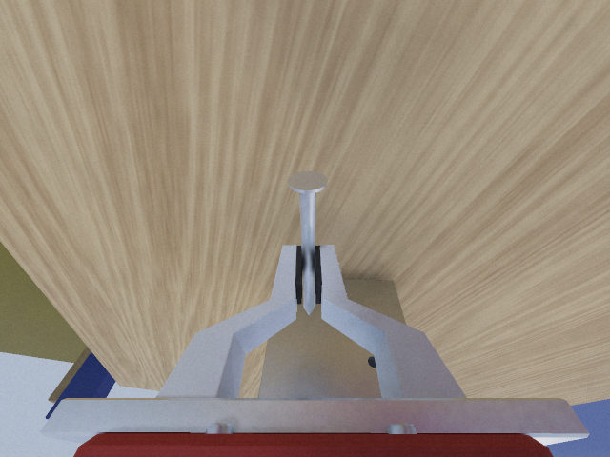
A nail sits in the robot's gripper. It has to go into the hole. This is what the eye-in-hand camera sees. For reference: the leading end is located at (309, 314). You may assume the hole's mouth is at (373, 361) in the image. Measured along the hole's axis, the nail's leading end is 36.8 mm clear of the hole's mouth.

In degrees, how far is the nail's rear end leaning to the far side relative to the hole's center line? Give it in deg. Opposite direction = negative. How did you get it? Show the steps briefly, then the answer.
If it were straight, the nail would be seen about 27° from end-on
It's seen about 28° from end-on
Its rear end leans 28 - 27 = 1° to the far side, so its leading end points to the near side
=> 1
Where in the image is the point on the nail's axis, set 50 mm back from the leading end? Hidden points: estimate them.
(308, 244)
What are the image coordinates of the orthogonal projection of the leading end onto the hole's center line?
(387, 334)
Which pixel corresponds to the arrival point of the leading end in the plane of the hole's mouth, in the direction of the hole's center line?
(309, 344)
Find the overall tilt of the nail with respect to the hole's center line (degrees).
1°
